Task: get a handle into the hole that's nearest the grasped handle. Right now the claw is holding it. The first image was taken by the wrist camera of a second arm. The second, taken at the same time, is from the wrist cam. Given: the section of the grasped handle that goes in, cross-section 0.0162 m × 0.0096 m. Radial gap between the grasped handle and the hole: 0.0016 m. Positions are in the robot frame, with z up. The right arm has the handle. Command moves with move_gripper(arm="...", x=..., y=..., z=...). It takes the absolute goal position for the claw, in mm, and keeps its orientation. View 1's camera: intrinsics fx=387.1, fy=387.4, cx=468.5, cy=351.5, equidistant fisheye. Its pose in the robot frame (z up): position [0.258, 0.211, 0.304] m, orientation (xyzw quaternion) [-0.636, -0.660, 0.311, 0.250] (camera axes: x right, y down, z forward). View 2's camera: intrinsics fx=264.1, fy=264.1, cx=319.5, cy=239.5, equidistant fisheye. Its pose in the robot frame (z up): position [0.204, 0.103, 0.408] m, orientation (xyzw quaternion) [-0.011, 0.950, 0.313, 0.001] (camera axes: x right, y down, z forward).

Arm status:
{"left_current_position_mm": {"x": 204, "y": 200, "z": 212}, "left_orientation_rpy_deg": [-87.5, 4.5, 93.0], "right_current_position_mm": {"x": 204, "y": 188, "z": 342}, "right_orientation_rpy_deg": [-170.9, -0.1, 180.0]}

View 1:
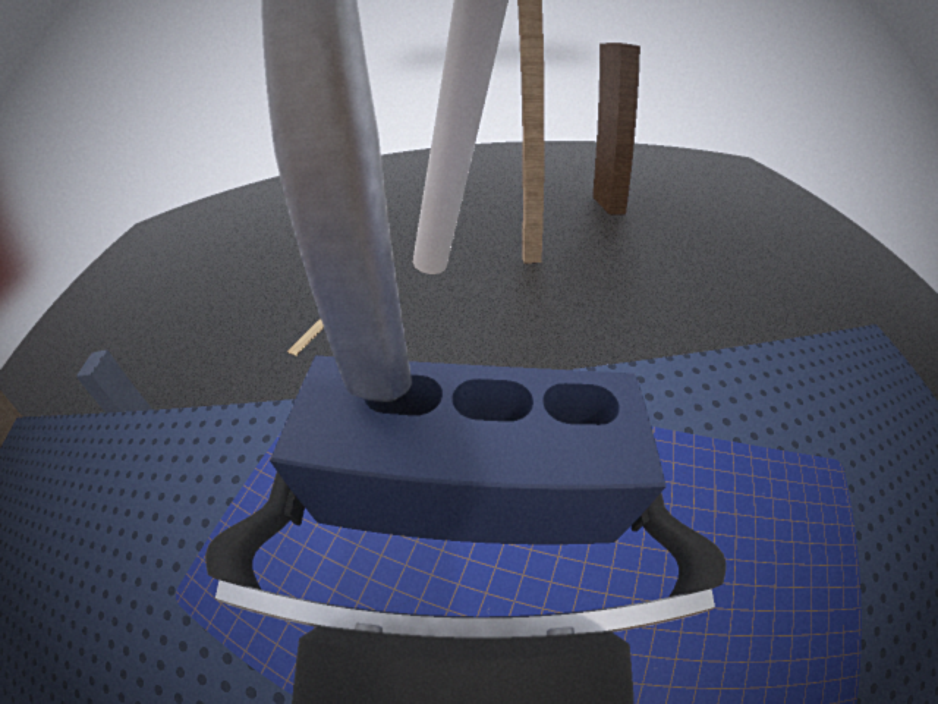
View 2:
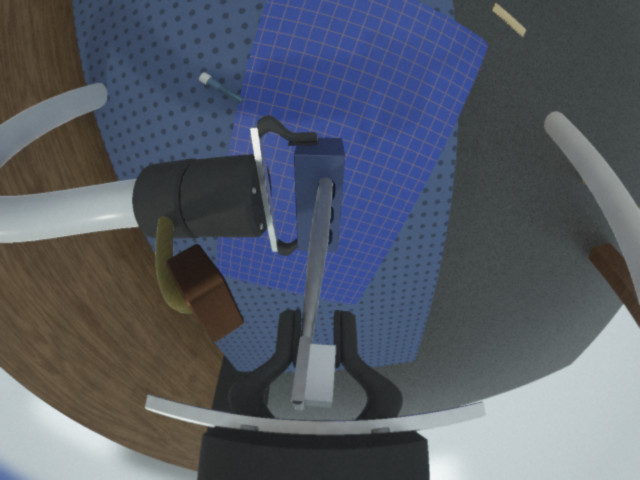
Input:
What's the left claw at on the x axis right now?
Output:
204
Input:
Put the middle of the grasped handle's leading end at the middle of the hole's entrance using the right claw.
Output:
move_gripper(arm="right", x=203, y=193, z=341)
